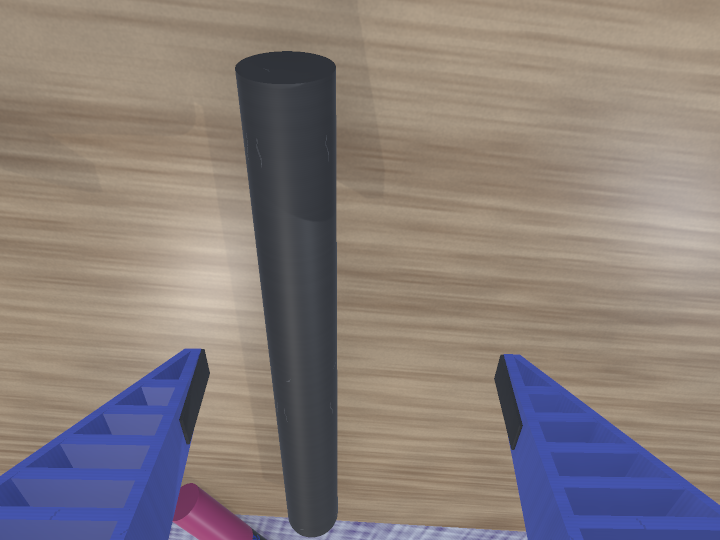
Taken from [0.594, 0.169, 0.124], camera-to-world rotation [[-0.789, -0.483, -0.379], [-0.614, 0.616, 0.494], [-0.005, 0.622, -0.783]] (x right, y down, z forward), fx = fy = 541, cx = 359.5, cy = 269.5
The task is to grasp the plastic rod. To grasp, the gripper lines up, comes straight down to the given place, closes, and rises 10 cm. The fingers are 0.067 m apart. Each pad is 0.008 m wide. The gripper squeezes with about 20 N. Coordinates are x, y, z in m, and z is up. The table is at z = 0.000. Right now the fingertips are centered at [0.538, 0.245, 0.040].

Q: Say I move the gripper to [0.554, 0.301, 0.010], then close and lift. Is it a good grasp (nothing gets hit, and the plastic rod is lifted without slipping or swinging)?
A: No
